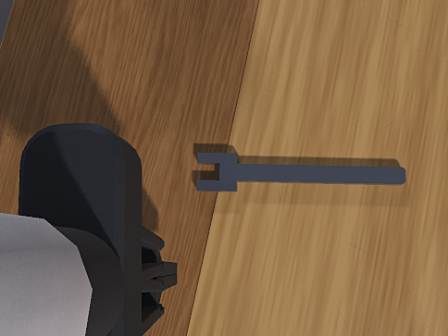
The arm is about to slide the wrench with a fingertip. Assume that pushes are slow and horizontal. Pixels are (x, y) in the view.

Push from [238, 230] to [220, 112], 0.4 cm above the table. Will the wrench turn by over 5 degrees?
Yes
